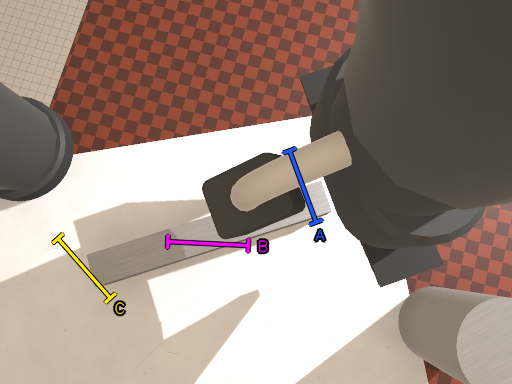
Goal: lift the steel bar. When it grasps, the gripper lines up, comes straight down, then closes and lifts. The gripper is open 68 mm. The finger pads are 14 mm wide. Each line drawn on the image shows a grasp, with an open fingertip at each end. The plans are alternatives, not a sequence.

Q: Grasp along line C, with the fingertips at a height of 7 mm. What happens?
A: A finger catches its edge, and pushes it aside.

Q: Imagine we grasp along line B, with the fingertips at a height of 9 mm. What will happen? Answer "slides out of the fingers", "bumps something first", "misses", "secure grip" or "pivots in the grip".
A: bumps something first

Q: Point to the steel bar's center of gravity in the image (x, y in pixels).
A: [211, 233]
